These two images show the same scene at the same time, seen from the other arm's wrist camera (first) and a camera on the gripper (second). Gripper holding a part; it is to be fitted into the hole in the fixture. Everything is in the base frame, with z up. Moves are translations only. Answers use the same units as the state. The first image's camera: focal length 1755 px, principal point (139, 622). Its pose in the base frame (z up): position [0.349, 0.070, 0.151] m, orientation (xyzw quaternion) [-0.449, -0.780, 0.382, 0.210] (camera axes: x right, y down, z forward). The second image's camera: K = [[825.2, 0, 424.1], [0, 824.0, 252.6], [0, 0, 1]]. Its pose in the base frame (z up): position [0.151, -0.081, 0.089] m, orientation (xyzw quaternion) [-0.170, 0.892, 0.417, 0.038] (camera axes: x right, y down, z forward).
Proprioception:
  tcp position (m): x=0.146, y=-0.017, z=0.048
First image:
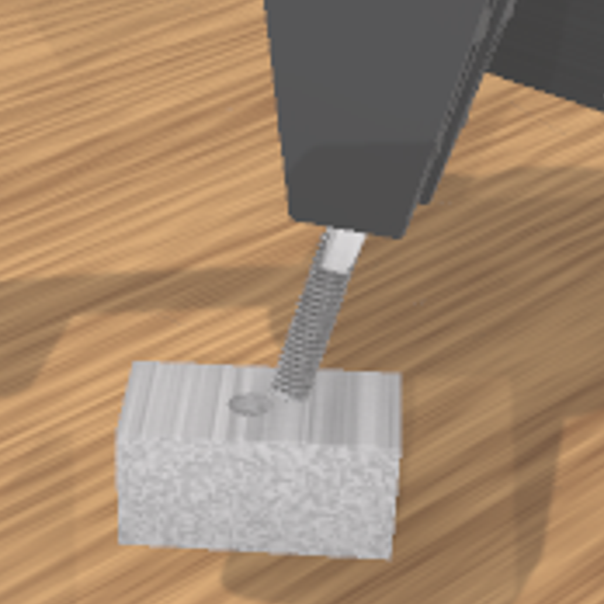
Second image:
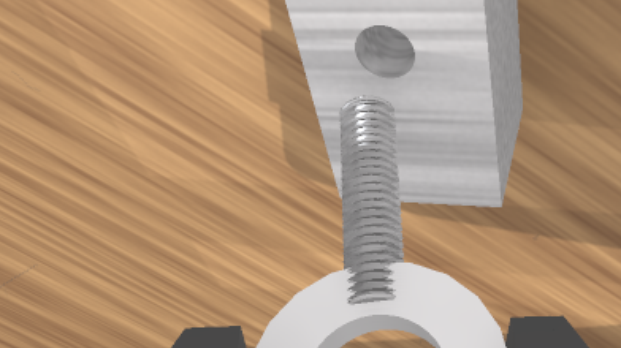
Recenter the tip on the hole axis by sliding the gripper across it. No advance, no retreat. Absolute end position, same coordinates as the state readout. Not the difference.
x=0.146, y=-0.023, z=0.048
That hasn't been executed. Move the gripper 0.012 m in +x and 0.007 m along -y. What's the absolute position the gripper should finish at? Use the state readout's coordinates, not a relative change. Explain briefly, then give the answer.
Now at x=0.146, y=-0.017, z=0.048
Move by x=0.012, y=-0.007, z=0.000
x: 0.146 + 0.012 = 0.158
y: -0.017 - 0.007 = -0.024
z: 0.048 + 0.000 = 0.048
=> x=0.158, y=-0.024, z=0.048
